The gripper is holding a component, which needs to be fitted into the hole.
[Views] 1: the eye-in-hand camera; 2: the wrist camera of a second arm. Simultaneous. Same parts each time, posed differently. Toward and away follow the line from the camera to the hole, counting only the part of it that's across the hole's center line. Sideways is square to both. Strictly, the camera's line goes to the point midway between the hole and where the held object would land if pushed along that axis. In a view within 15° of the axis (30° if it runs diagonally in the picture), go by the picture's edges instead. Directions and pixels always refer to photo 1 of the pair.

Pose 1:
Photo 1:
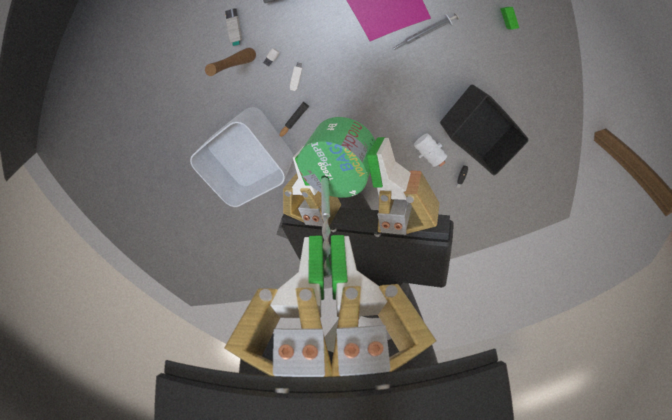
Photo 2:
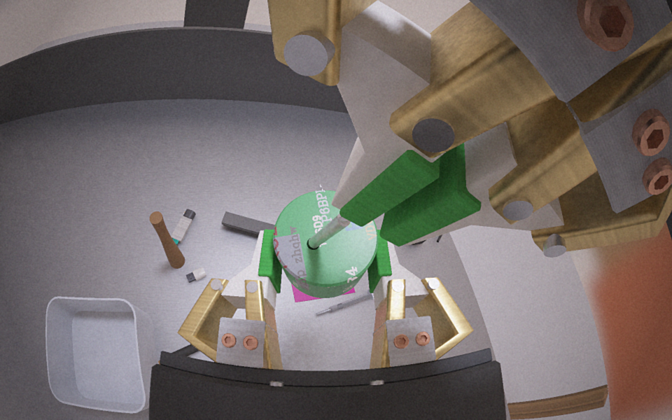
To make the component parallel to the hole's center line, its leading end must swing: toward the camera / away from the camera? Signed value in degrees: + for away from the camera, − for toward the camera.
-8

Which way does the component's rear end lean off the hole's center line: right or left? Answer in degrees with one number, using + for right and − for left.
+19
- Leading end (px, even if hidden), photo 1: [325, 179]
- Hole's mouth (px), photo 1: [325, 178]

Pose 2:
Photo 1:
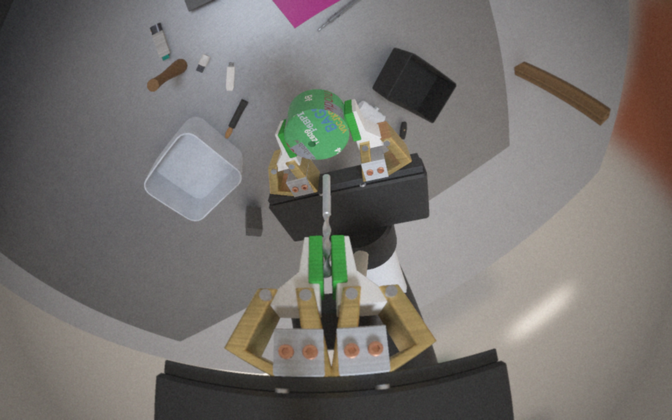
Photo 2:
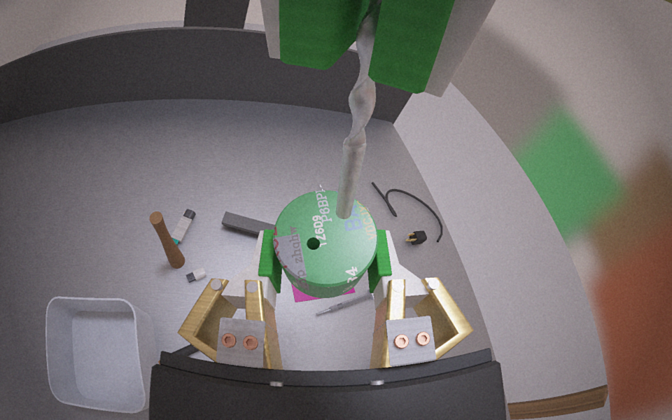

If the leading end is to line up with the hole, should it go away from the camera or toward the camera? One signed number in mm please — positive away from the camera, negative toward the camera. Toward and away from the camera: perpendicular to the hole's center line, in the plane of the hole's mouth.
+0.5

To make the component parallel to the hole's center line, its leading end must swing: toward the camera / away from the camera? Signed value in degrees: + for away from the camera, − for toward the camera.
0

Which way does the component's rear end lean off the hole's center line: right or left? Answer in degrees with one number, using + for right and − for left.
-1
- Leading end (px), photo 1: [326, 176]
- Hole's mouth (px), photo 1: [311, 144]

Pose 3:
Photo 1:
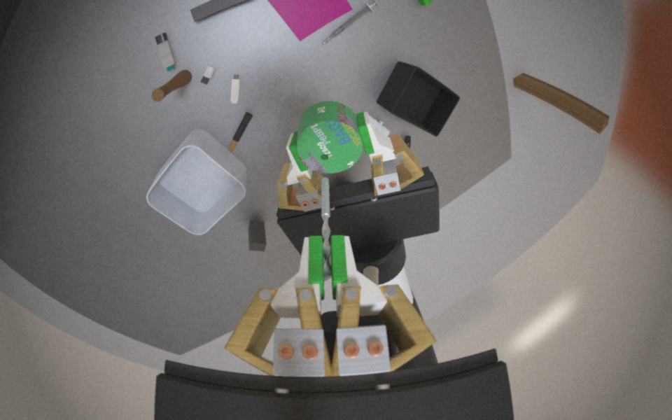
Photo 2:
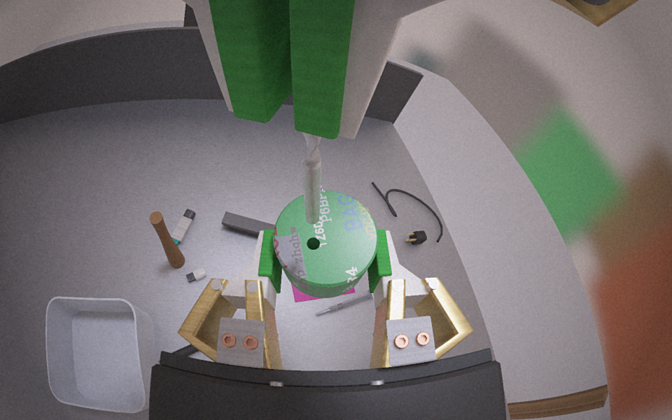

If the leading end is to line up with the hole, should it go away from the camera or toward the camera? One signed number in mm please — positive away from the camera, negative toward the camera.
0.0

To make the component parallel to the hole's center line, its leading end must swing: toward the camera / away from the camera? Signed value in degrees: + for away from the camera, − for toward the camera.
0

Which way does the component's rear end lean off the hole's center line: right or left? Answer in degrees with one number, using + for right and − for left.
0
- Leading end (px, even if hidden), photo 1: [325, 179]
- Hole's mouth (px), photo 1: [324, 157]

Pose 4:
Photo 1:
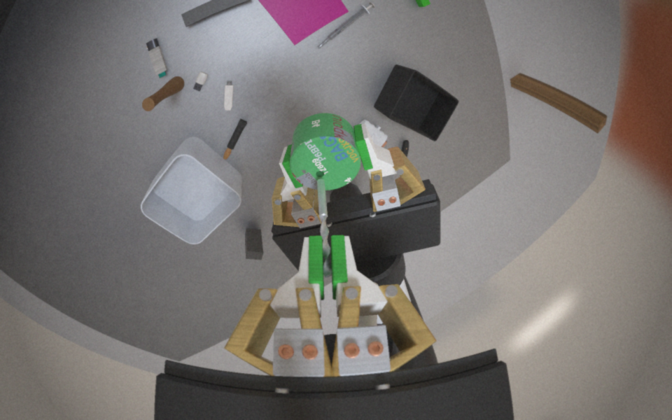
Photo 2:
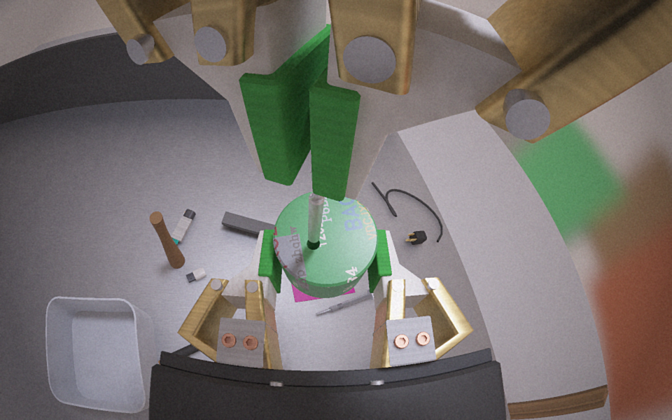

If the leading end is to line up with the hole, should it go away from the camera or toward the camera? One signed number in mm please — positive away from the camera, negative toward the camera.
0.0

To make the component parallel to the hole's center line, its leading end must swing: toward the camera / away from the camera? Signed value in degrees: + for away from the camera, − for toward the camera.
-1

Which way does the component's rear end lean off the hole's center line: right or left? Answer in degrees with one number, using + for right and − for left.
+2
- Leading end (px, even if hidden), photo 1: [320, 180]
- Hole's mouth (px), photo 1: [320, 174]

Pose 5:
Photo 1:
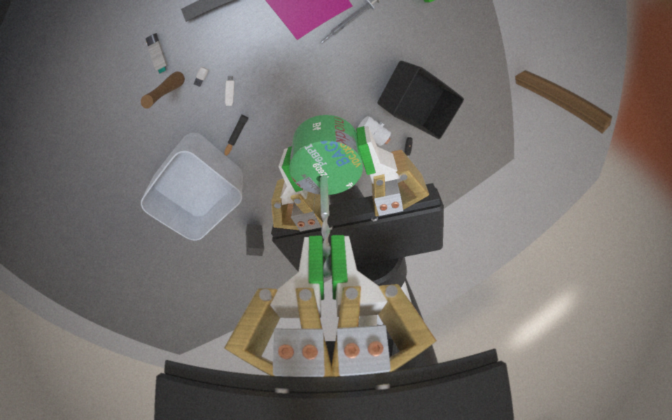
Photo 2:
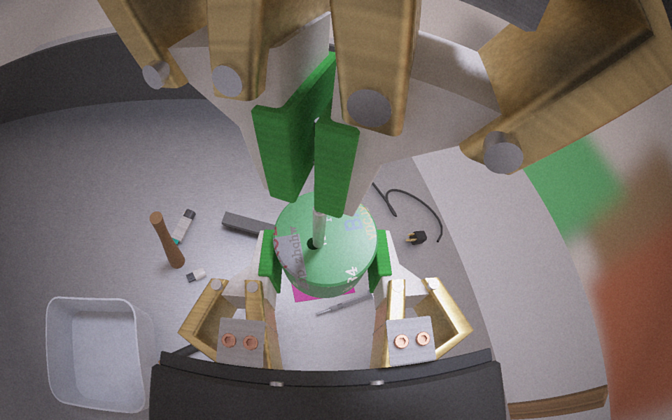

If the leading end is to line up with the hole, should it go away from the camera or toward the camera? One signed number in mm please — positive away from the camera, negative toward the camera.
+0.8

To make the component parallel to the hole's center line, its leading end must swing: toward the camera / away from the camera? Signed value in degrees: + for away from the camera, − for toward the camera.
0

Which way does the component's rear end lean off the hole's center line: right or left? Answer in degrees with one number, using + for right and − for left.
+1
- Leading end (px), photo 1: [323, 177]
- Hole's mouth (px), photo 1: [320, 178]
